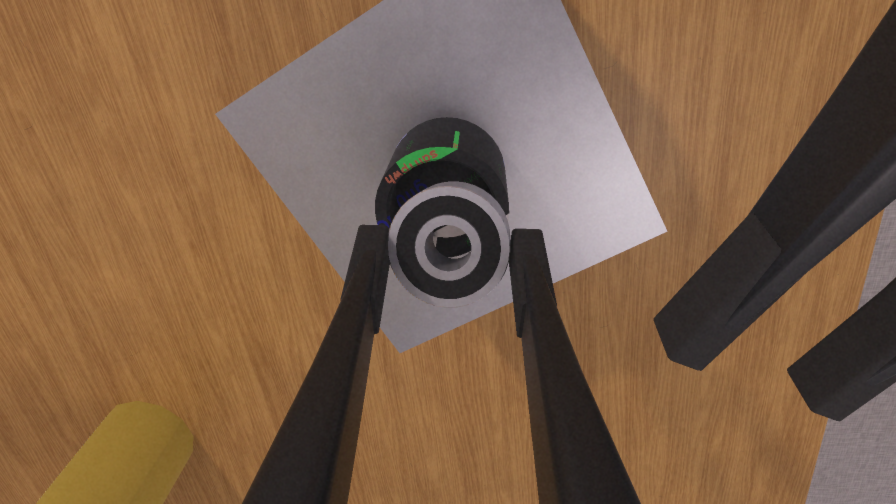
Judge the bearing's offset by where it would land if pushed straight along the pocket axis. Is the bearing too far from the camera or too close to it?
Too far from the camera, by 0.9 mm.
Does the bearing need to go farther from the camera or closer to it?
Closer to the camera, by 0.9 mm.
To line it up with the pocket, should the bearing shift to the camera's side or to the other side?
the camera's side
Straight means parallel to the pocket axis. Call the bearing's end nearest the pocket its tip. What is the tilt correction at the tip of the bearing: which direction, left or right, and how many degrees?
Left, 5.1°
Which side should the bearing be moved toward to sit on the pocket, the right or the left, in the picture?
left
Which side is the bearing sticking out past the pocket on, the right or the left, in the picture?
right
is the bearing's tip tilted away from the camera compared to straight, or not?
yes
